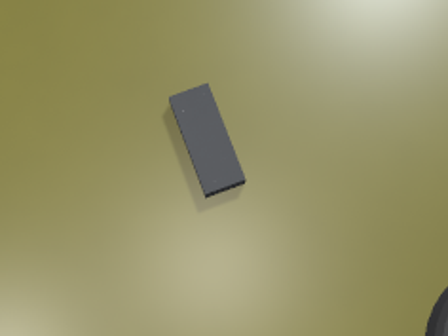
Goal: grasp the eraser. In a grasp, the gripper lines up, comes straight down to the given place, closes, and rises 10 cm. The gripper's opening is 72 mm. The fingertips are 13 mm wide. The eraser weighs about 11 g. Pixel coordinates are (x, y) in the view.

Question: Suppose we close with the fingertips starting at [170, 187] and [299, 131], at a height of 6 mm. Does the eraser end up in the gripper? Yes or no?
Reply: Yes
